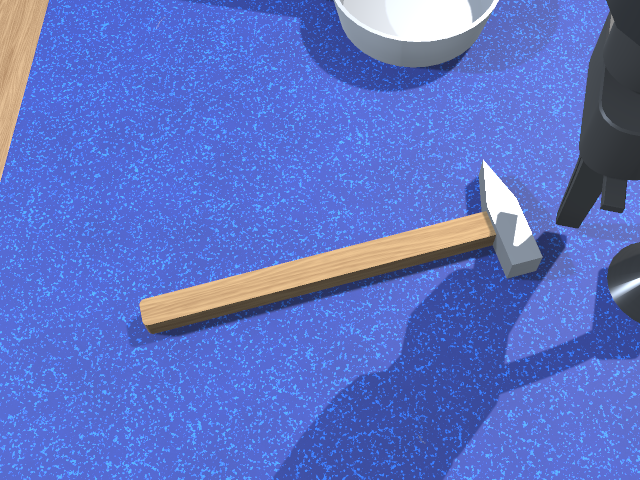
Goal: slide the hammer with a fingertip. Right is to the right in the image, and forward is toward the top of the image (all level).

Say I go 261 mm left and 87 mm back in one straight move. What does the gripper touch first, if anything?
The hammer
